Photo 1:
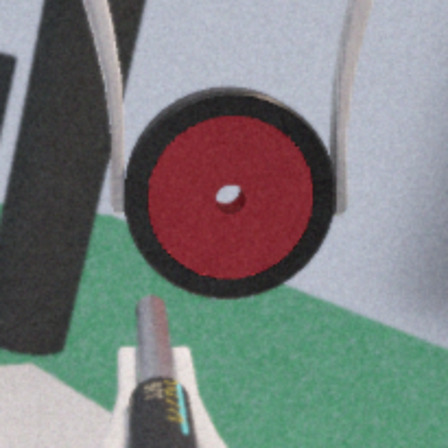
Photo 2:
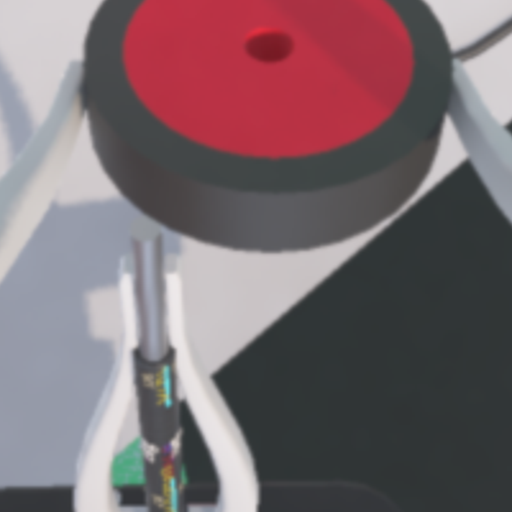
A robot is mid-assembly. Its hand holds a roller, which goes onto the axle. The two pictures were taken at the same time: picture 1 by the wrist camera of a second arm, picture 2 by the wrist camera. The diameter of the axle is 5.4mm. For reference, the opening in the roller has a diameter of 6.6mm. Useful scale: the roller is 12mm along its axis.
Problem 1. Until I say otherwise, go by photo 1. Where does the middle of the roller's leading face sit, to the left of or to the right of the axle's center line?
Right

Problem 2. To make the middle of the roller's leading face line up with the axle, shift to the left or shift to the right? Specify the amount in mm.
21 mm left

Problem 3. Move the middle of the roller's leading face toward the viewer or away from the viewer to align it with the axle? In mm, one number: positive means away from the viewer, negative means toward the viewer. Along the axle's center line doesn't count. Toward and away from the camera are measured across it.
5
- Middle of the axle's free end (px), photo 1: [150, 309]
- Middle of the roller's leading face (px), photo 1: [230, 199]
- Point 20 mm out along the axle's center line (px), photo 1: [147, 275]
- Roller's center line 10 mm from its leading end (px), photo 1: [226, 190]
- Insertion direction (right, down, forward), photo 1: [0.04, 0.29, -0.96]
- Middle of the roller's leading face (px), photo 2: [265, 106]
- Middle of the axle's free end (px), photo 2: [145, 228]
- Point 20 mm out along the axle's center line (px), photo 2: [139, 148]
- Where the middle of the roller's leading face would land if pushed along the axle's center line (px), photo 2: [258, 284]
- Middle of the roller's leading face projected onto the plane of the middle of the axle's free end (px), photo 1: [259, 251]

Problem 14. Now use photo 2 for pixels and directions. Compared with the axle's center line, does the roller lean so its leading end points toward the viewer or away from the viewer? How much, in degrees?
0°

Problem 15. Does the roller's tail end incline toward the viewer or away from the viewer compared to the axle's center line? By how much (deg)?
0°
